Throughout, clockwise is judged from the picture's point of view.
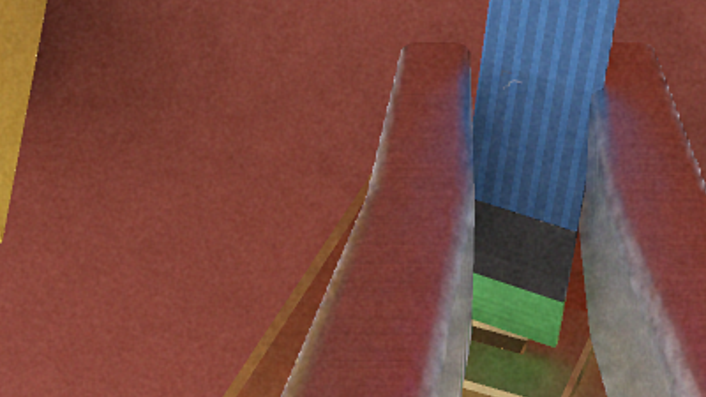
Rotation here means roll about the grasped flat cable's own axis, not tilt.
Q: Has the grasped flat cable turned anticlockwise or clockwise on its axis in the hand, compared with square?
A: Clockwise
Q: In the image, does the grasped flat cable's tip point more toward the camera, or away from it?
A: Away
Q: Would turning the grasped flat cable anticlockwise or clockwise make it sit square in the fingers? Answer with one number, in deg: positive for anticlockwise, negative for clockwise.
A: +24
